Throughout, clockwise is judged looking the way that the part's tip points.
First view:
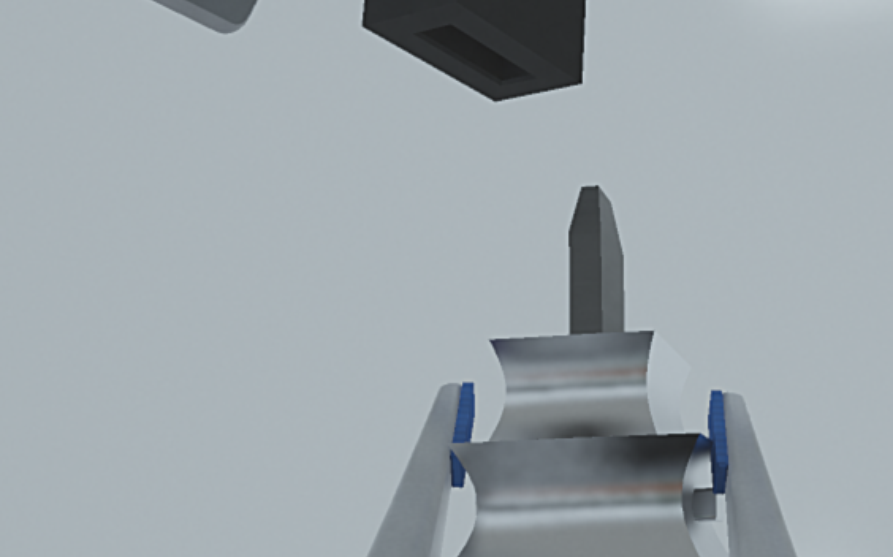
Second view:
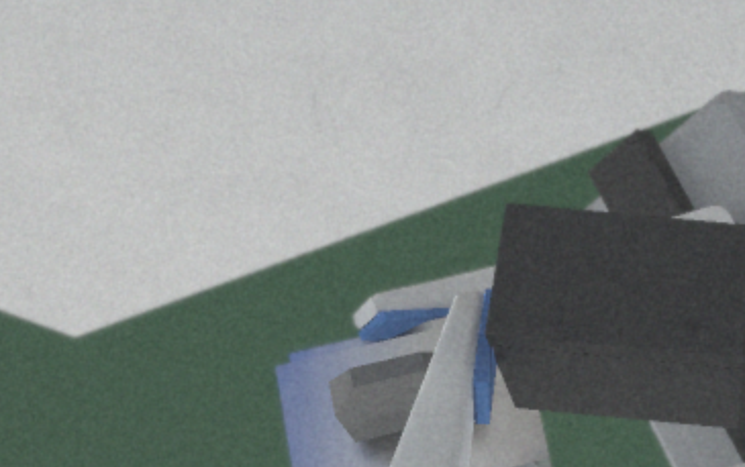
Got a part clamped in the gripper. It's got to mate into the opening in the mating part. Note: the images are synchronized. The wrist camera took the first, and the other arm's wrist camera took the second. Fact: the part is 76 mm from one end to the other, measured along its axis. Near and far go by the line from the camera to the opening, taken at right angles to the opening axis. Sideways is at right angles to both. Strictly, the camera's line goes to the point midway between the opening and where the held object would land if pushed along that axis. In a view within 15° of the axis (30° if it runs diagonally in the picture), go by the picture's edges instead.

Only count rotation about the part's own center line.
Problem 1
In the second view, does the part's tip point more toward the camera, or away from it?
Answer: toward
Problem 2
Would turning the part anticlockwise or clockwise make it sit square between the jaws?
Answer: clockwise
